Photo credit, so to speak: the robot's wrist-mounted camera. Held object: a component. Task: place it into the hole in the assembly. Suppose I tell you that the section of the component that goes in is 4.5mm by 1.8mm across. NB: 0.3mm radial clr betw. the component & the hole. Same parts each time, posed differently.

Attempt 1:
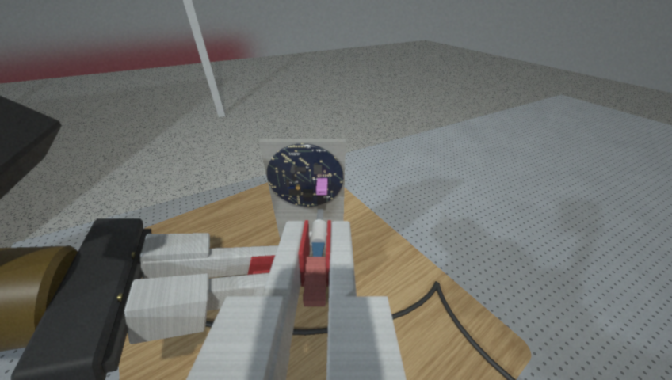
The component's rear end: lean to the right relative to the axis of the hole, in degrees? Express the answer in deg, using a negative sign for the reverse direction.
0
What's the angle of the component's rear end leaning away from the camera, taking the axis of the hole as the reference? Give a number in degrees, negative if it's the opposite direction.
0
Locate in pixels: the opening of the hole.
[321, 192]

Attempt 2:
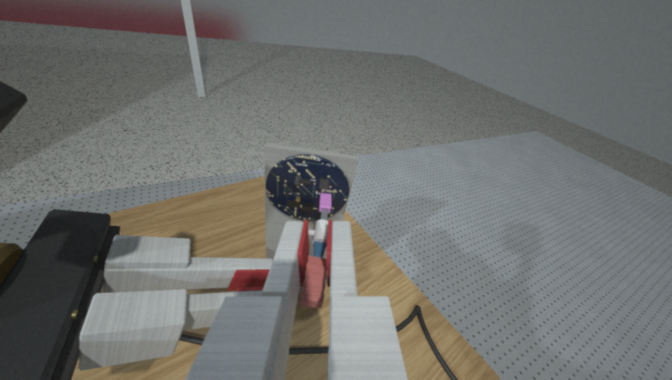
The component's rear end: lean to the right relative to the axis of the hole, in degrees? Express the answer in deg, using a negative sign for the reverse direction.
-4
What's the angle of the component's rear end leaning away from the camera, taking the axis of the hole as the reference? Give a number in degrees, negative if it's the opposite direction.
1
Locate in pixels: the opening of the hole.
[325, 209]

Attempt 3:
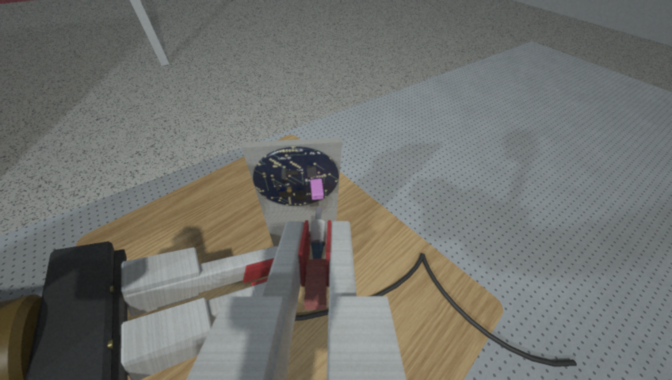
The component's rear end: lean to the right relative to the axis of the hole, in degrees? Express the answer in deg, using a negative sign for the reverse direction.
-6
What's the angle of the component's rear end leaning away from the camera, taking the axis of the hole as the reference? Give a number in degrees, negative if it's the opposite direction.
-7
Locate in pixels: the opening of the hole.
[317, 197]

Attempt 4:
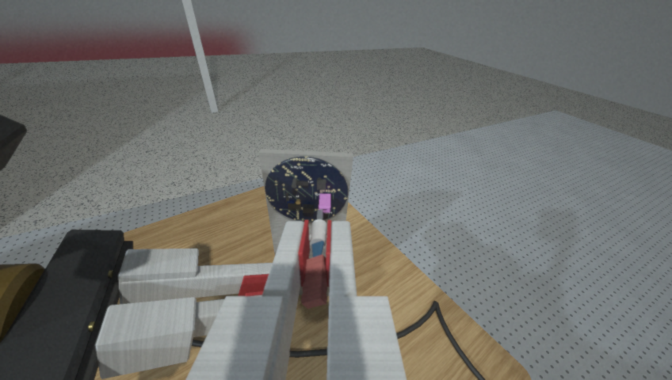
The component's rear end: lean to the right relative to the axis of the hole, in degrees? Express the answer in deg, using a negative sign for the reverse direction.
0
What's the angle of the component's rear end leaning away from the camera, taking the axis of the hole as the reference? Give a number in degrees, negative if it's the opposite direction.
0
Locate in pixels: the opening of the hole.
[324, 210]

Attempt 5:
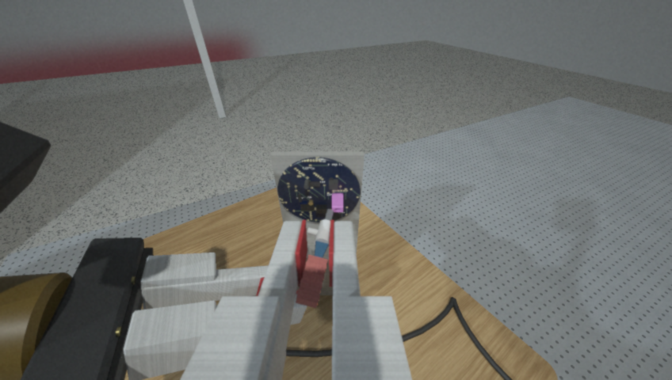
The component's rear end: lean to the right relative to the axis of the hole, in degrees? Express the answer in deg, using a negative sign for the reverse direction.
-9
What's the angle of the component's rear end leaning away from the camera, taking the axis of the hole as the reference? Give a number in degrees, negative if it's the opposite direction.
0
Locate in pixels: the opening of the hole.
[337, 209]

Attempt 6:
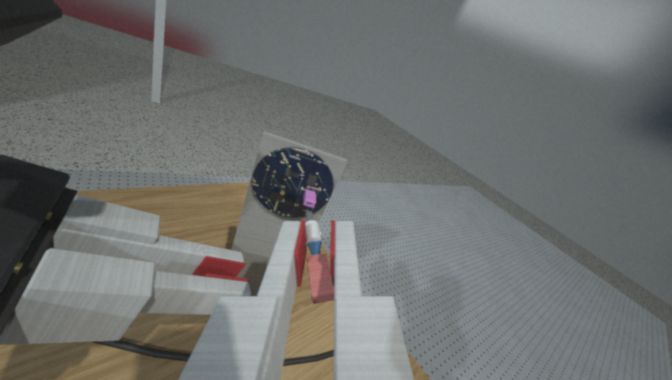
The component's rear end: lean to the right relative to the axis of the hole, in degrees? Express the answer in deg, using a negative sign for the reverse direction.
6
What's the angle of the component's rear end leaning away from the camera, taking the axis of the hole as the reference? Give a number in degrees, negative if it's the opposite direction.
3
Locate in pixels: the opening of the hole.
[309, 203]

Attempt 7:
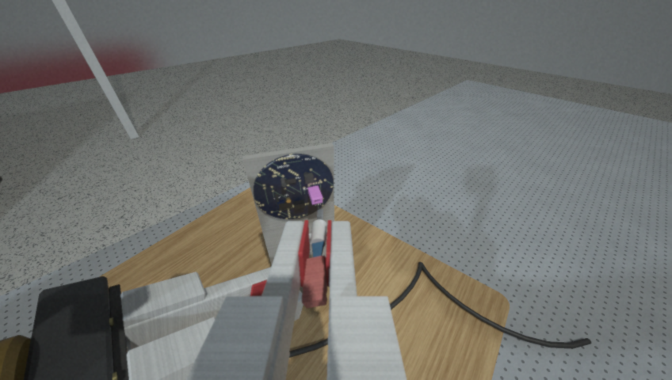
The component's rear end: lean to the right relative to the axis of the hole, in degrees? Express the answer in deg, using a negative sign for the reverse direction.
-16
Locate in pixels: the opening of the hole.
[317, 201]

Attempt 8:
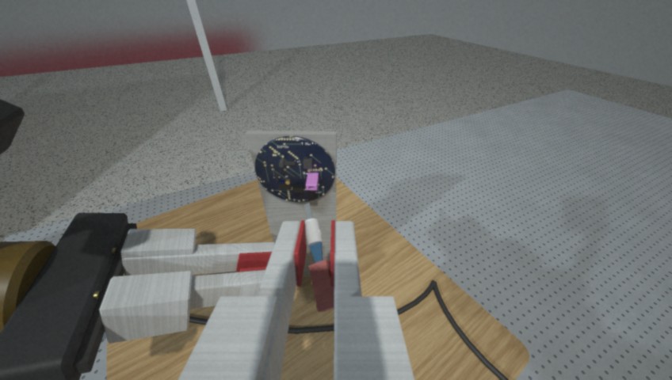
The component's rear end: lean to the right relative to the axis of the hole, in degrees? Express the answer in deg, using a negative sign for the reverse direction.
17
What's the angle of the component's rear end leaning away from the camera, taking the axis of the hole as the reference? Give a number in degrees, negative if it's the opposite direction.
15
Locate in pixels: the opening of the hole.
[311, 187]
